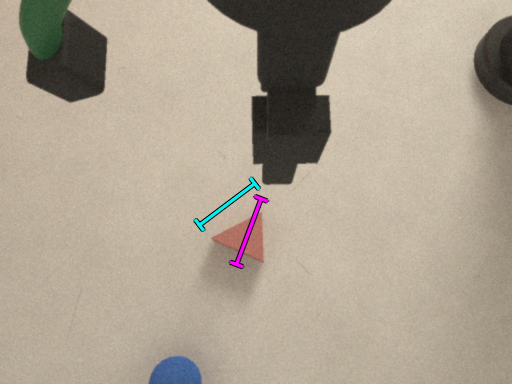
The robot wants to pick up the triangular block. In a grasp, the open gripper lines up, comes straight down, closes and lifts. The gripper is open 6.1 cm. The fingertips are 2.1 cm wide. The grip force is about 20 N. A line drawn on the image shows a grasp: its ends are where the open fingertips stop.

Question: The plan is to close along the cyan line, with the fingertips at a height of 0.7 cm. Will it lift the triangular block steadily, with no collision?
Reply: No.
